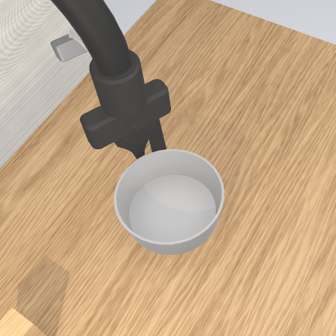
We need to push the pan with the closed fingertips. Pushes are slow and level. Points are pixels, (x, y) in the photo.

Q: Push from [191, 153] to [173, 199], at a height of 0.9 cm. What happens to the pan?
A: It slides along with almost no turn.
